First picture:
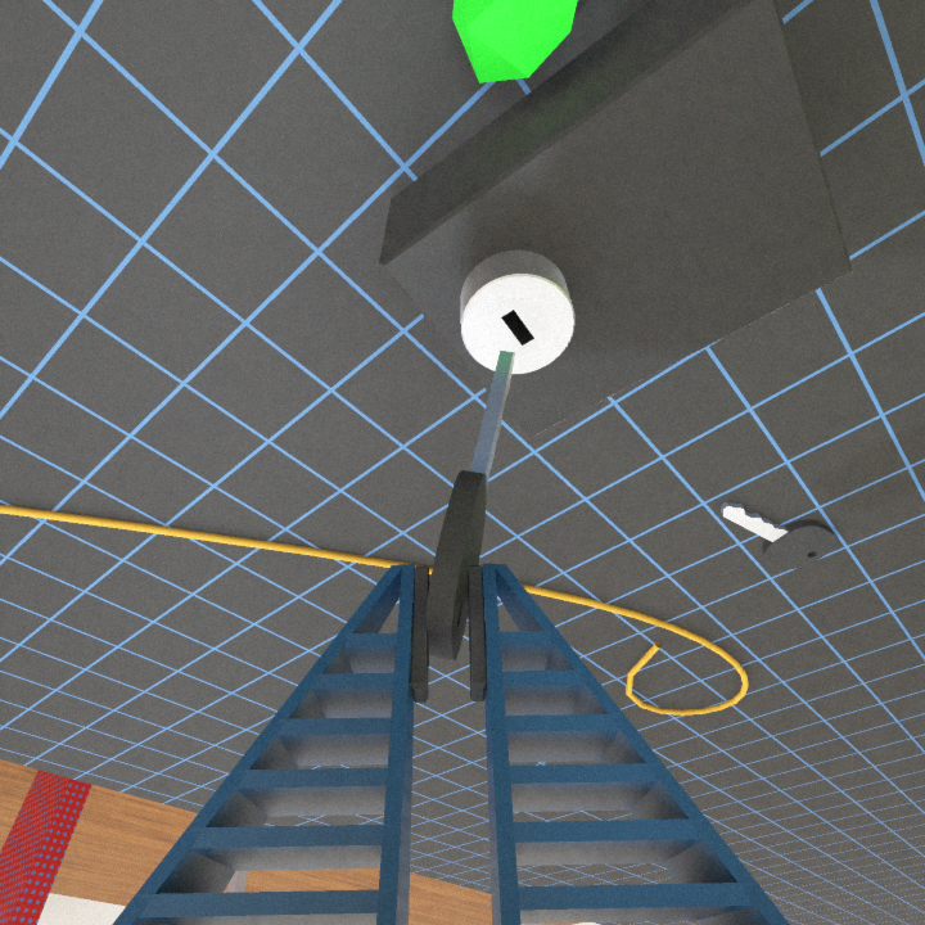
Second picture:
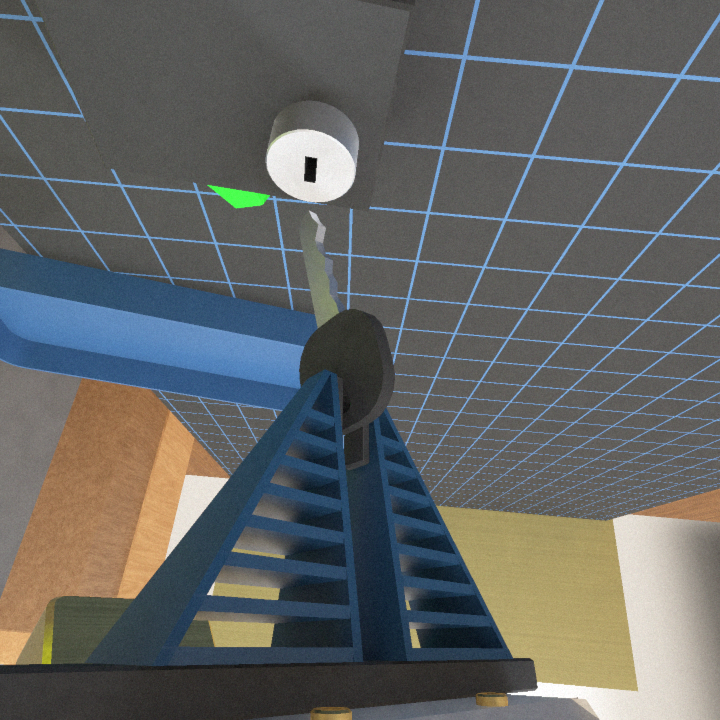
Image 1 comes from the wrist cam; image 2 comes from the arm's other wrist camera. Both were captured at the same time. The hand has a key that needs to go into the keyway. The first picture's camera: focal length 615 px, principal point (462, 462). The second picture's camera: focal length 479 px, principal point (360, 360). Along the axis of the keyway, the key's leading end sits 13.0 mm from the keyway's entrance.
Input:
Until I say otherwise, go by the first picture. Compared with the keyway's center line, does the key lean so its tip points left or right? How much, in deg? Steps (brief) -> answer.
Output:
Tip at (508, 355)
50 mm back along its center line: (454, 586)
If it were straight, that would be at (534, 559)
The difference has a component of 86.7 px left
At about 6.97 px/mm, that's 86.7 / 6.97 = 12.4 mm
Its back end leans asin(12.4 / 50) = 14° that way, so its tip points right
Final answer: 14 degrees right
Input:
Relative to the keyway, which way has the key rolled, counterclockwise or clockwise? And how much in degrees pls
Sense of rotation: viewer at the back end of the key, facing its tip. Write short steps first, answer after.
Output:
Across its tip, its midline runs from (501, 355) to (514, 356)
Matched to the keyway, that would run from (502, 357) to (513, 353)
So it's rolled about 35° clockwise
Final answer: 35 degrees clockwise
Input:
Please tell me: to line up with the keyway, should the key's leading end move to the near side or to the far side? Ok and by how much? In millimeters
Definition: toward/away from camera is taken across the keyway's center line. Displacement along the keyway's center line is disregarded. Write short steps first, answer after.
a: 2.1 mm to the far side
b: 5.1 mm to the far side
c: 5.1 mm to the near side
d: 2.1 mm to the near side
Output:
The first picture: tip at (508, 355), keyway at (518, 328)
The second picture: tip at (309, 215), keyway at (310, 169)
Let g be the gap along the axis, d the offset away from the first picture's camera, and s the offset to the right in the first picture
s ≈ -2.8 mm
In the first picture it looks 4.9 mm out along the axis: 0.52 g + 0.85 d + 0.02 s = 4.9
In the second picture it looks 11.0 mm out along the axis: 0.68 g - 0.69 d - 0.25 s = 11.0
Solving: g = 13.0 mm, d = -2.1 mm
Final answer: a
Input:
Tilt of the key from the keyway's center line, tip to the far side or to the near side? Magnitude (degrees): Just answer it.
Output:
8 degrees to the near side
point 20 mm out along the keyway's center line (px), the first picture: (526, 383)
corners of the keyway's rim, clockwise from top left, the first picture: (500, 317), (513, 309), (534, 338), (522, 346)
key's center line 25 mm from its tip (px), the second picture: (326, 293)
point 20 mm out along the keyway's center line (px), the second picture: (300, 226)
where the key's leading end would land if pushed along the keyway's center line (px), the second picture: (315, 179)
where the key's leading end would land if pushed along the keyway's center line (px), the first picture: (503, 321)
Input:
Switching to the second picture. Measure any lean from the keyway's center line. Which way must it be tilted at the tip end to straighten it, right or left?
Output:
right
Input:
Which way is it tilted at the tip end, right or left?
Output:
left
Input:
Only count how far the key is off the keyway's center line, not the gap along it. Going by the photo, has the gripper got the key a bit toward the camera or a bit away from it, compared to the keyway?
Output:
A bit away from the camera, 2.9 mm.
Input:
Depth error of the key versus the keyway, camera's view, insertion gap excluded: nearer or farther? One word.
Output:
farther
